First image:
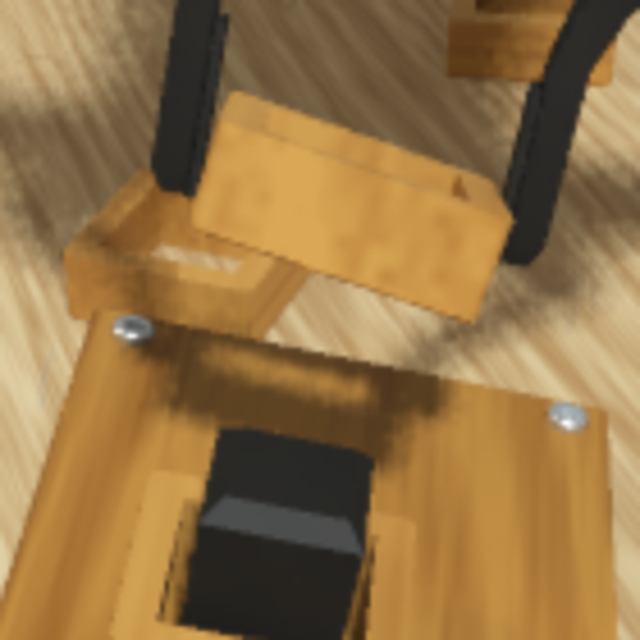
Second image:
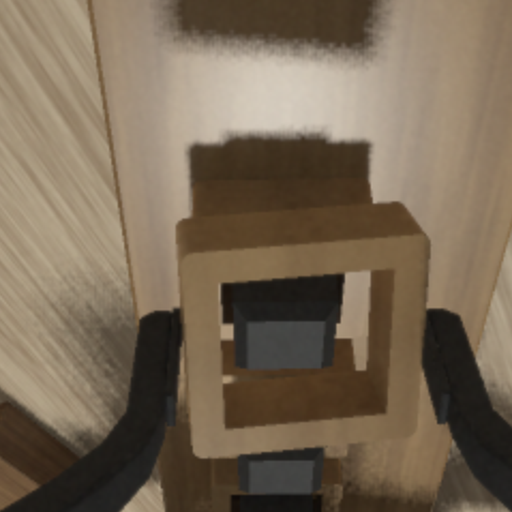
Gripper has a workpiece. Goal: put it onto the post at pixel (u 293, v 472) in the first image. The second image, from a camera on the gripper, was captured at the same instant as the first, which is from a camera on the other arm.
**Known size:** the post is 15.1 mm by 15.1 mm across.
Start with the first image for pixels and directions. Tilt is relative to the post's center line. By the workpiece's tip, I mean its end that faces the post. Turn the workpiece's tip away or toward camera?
away

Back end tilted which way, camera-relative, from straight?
Away from the camera.

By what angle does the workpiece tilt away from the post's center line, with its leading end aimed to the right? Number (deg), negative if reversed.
-6.9

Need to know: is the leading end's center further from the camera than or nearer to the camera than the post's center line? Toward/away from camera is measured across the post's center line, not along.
Further

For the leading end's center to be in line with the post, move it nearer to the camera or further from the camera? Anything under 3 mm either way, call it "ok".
Nearer

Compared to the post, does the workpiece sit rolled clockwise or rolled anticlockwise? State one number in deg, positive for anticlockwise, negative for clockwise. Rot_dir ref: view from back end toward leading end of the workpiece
-0.6
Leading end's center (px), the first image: (332, 252)
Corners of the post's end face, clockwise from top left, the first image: (239, 426), (356, 449), (348, 520), (225, 496)
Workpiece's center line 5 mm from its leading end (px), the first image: (349, 200)
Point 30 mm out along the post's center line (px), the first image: (356, 169)
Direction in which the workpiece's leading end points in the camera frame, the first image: [-0.31, 0.86, 0.40]
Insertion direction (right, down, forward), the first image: [-0.16, 0.70, 0.69]
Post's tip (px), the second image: (285, 345)
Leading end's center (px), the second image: (291, 310)
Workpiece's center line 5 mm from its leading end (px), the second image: (299, 331)
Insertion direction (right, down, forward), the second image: [0.01, -0.73, 0.68]
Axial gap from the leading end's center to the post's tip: 11.0 mm
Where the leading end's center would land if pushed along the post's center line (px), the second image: (287, 246)
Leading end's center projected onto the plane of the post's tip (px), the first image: (311, 351)

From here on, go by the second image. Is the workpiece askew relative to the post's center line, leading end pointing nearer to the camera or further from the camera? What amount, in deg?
19.1° further

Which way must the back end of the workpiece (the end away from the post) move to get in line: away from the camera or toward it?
Away from the camera
